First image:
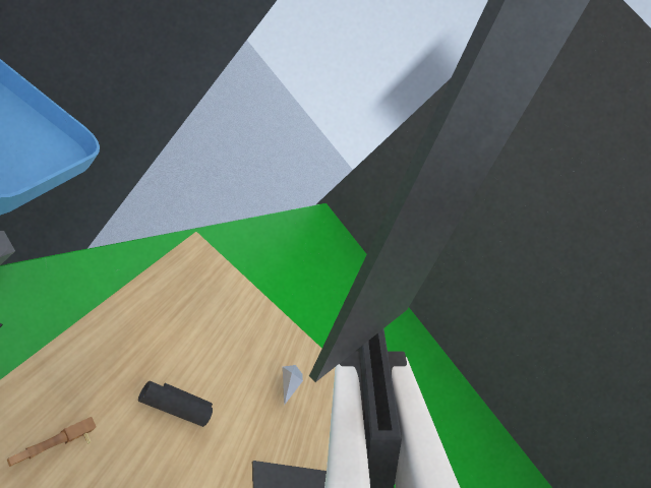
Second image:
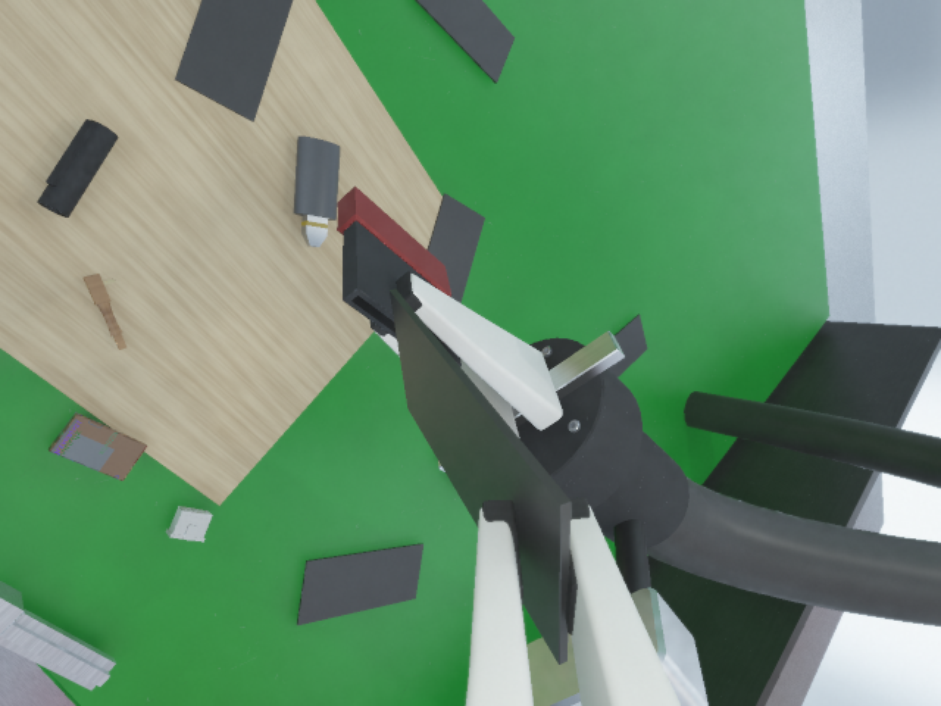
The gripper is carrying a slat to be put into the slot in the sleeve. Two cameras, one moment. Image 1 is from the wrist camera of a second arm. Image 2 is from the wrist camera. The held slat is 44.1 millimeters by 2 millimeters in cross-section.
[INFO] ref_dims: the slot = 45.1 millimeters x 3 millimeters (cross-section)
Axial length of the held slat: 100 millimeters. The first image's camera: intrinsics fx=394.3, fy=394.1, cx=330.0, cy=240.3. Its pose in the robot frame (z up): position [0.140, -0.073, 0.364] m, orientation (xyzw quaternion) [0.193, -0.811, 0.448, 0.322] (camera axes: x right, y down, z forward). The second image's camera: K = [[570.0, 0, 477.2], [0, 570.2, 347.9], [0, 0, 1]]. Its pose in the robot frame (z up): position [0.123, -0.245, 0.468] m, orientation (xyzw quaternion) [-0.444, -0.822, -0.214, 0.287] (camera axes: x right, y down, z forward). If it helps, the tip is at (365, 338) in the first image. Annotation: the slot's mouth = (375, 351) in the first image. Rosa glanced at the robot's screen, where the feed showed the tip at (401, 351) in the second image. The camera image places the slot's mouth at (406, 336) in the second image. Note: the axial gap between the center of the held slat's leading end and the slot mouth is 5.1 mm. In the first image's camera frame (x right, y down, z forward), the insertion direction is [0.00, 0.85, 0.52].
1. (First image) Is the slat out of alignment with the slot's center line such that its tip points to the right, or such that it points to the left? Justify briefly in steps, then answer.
Tip at (365, 338)
50 mm back along its center line: (460, 164)
If it were straight, that would be at (377, 151)
The difference has a component of 85.3 px to the right
At about 5.21 px/mm, that's 85.3 / 5.21 = 16.4 mm
Its rear end leans asin(16.4 / 50) = 19° that way, so its tip points to the left
Answer: Left
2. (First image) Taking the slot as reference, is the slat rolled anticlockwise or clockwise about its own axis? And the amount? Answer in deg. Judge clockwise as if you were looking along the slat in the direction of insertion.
Clockwise, 39°
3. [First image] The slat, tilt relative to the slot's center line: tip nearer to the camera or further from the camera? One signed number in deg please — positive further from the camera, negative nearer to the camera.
-3
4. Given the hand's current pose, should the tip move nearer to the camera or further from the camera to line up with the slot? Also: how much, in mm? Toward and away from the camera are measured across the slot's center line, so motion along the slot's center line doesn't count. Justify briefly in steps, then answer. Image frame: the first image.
The first image: tip at (365, 338), slot at (375, 351)
The second image: tip at (401, 351), slot at (406, 336)
Let g be the gap along the axis, d the offset away from the first image's camera, and s the offset to the right in the first image
s ≈ -2.8 mm
In the first image it looks 3.0 mm out along the axis: 0.68 g + 0.73 d + 0.01 s = 3.0
In the second image it looks 4.8 mm out along the axis: 0.65 g - 0.65 d - 0.39 s = 4.8
Solving: g = 5.1 mm, d = -0.6 mm
Answer: Further, 0.6 mm
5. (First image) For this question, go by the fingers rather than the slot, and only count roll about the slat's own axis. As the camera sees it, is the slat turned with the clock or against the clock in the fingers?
against
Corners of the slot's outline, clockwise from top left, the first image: (363, 296), (373, 296), (392, 430), (378, 430)
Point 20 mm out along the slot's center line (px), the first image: (380, 292)
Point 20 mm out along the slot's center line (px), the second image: (411, 379)
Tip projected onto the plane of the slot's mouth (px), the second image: (400, 341)
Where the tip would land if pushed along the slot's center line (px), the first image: (364, 352)
